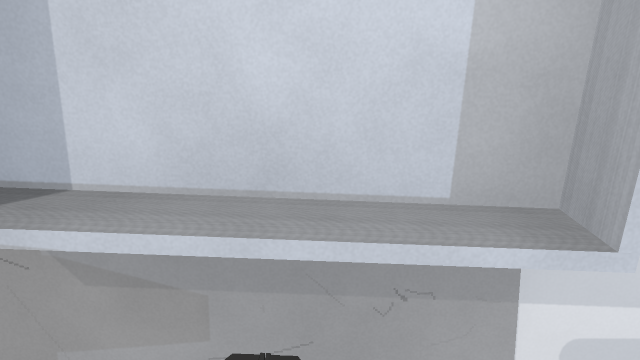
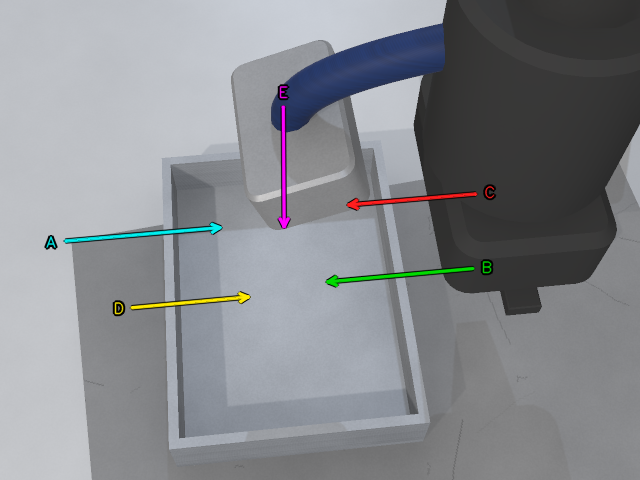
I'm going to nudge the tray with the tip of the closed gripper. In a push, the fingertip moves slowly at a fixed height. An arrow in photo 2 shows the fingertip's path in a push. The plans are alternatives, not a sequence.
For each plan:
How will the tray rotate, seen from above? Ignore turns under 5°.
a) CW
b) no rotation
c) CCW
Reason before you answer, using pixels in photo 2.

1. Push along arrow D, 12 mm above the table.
Center of mass: (286, 297)
Path: (132, 307) to (248, 297)
The line of the push goes through the center of mass.
That leaves almost no lever to turn it.
Answer: b

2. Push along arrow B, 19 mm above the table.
Center of mass: (286, 297)
Path: (472, 268) to (328, 281)
The line of the push goes through the center of mass.
That leaves almost no lever to turn it.
Answer: b

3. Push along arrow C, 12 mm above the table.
Center of mass: (286, 297)
Path: (475, 193) to (349, 204)
Looking along the push, its line passes 43 mm right of the center of mass.
Pushing on the right turns it counterclockwise.
Answer: c
